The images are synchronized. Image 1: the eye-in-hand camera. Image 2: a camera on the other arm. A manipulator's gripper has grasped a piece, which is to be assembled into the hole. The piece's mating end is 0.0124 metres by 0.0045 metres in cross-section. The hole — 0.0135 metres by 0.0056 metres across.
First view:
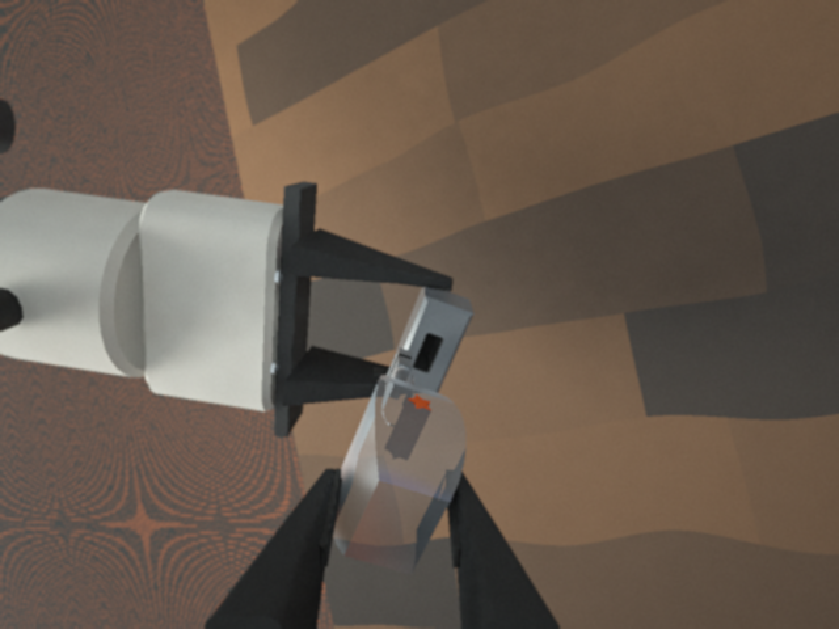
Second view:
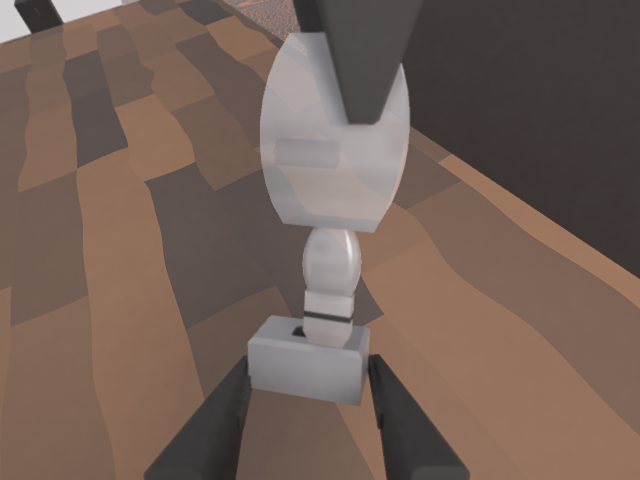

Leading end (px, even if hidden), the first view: (398, 359)
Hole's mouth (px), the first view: (428, 353)
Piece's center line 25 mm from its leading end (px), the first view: (398, 399)
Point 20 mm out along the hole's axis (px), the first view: (430, 380)
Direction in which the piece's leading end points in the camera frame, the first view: [-0.01, -0.38, 0.92]
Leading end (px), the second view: (326, 342)
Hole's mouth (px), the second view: (317, 333)
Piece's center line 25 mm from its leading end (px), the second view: (332, 253)
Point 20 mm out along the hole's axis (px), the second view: (318, 268)
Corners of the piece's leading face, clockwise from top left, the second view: (312, 337), (344, 342), (341, 348), (309, 342)
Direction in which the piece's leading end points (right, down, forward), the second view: [-0.05, 0.97, 0.23]
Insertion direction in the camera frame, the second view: [-0.01, 0.97, 0.24]
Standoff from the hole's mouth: 2.3 mm
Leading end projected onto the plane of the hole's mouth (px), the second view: (326, 350)
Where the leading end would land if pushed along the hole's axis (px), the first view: (398, 356)
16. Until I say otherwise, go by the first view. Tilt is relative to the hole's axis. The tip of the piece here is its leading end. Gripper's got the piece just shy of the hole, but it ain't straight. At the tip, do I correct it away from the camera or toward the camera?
Away
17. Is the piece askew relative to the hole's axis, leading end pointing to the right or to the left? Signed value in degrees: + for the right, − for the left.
-1
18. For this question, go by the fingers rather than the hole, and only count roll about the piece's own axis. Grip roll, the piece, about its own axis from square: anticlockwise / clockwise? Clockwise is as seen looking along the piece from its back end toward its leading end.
Clockwise
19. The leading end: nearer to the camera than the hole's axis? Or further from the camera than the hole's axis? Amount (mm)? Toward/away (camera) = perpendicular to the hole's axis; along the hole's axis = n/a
1.3 mm further
